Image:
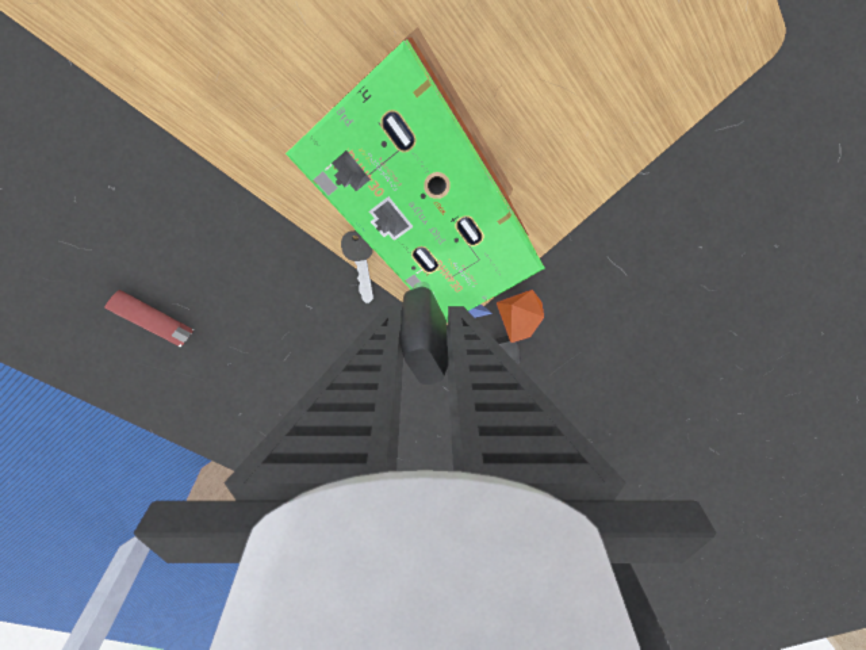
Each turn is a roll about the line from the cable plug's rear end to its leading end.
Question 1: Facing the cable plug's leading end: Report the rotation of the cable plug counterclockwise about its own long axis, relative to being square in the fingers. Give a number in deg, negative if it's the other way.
-23
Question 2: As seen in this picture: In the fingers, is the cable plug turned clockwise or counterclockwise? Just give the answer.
counterclockwise
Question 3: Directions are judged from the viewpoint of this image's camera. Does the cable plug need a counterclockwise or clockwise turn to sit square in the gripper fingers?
clockwise
